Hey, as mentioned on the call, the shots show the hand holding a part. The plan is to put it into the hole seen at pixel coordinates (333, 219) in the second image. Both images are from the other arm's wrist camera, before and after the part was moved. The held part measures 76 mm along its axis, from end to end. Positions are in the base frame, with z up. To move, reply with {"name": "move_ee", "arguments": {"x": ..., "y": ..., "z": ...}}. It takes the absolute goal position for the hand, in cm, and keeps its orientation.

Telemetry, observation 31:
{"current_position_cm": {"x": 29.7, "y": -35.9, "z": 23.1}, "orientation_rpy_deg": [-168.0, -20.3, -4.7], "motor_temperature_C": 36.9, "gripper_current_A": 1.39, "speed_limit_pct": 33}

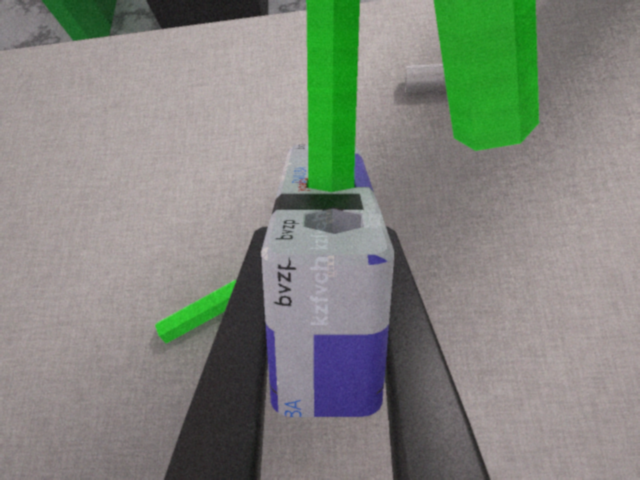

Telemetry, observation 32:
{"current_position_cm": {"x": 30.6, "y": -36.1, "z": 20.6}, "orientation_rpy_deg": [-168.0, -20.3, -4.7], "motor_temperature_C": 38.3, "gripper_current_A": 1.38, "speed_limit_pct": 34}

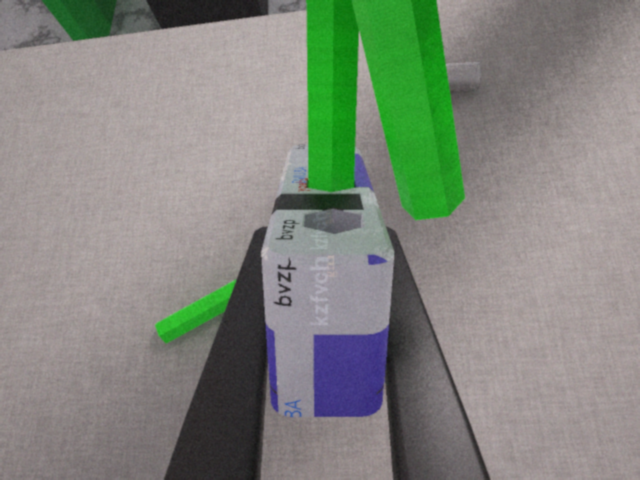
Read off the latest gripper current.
1.38 A
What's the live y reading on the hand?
-36.1
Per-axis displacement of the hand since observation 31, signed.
{"x": 0.9, "y": -0.2, "z": -2.5}
